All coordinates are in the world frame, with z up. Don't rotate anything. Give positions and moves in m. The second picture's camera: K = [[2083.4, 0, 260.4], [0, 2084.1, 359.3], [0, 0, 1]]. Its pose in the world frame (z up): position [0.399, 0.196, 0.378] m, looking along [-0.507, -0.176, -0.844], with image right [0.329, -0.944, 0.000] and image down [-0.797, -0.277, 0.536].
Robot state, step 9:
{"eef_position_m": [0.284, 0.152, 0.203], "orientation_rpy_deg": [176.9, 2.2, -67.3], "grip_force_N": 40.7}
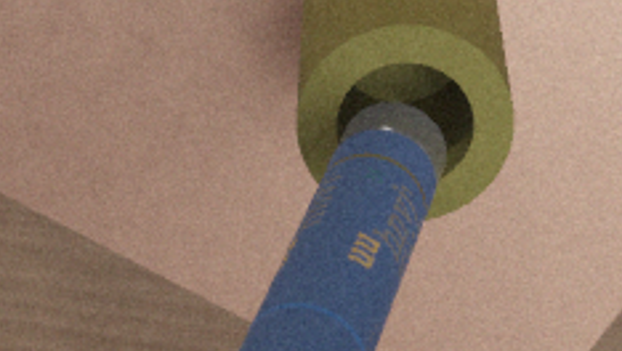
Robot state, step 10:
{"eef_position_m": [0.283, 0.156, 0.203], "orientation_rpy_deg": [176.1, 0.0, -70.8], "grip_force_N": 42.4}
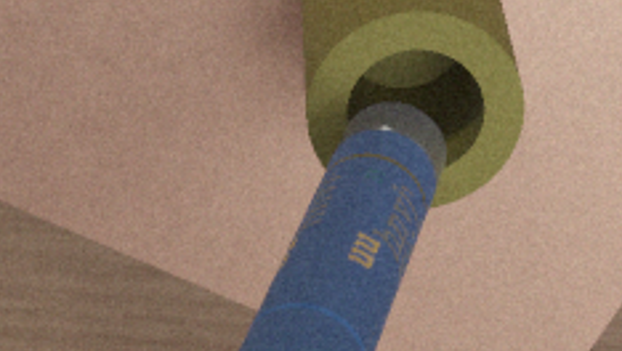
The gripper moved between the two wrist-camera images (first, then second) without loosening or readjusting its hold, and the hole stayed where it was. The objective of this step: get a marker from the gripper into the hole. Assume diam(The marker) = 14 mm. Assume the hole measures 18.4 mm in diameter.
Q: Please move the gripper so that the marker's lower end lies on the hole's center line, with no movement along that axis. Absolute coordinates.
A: [0.287, 0.155, 0.203]
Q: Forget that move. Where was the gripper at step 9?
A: [0.284, 0.152, 0.203]
